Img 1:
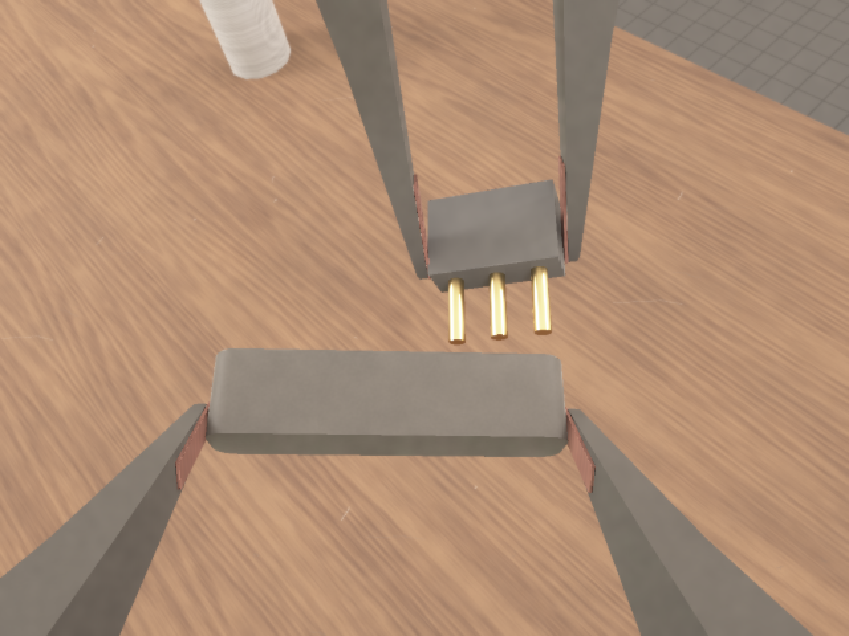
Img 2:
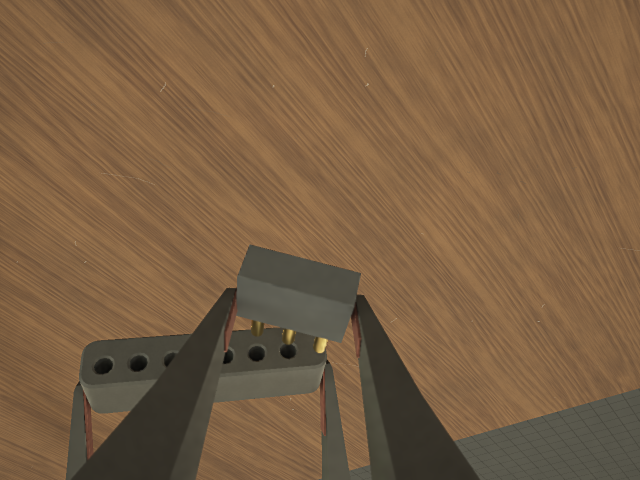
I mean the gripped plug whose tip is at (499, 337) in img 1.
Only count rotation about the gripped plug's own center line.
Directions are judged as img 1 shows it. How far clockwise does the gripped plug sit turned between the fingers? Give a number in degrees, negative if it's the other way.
-11.0

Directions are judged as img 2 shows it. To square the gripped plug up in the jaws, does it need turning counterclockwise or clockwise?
counterclockwise

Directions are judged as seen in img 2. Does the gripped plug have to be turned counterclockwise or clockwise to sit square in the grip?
counterclockwise

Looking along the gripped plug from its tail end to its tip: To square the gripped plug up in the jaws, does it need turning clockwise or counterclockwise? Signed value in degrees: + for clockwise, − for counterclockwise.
-11.0
